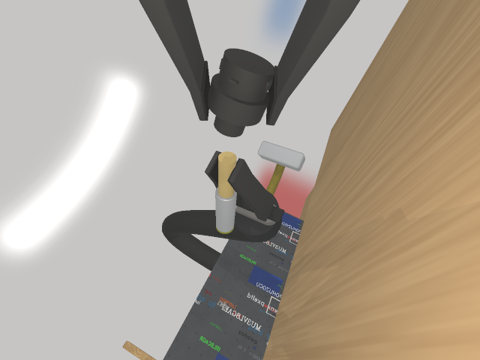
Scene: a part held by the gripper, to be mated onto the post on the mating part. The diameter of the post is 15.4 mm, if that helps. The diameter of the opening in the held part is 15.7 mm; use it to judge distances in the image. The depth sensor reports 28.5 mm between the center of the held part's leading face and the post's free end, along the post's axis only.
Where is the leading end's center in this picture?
(228, 127)

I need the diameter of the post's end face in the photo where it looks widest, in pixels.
19

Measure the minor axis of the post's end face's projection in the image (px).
12

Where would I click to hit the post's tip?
(227, 157)

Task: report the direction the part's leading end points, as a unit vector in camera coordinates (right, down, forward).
[-0.28, 0.62, 0.73]

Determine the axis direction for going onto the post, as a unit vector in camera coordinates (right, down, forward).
[-0.05, 0.66, 0.75]

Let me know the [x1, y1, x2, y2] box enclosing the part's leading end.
[213, 118, 243, 137]

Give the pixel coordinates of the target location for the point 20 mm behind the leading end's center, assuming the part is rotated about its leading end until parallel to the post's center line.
(229, 101)

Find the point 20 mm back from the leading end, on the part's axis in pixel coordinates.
(236, 102)

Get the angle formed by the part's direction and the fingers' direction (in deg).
29

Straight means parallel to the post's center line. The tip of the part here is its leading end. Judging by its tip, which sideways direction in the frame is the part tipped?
Left

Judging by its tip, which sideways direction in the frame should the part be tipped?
Right

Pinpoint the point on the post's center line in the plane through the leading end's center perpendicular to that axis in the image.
(228, 127)

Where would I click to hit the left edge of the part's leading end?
(213, 123)
